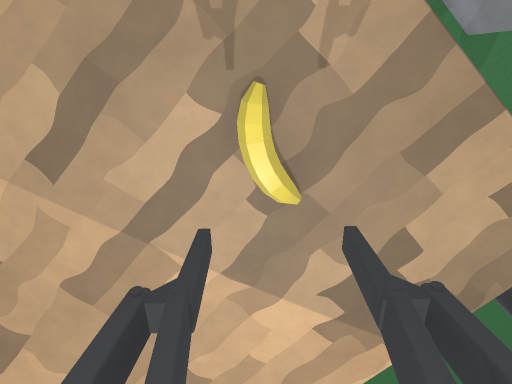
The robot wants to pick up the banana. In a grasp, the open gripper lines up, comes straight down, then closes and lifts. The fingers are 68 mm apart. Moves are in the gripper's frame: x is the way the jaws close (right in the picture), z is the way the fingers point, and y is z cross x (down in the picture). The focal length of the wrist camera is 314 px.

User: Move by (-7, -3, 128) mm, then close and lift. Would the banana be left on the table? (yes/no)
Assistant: yes

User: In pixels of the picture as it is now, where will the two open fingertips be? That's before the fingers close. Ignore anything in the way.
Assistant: (221, 160) and (297, 159)

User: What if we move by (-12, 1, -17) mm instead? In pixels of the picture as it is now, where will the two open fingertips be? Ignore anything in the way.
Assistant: (180, 262) and (325, 259)

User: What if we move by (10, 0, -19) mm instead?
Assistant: (228, 261) and (375, 259)

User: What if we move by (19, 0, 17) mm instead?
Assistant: (248, 224) and (369, 221)

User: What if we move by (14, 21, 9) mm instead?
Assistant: (240, 263) and (359, 260)

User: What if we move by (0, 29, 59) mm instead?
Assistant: (224, 230) and (318, 228)

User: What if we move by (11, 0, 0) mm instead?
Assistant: (232, 240) and (364, 237)

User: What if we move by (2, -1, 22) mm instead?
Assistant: (219, 218) and (337, 216)

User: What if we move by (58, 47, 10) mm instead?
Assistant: (315, 296) and (427, 294)
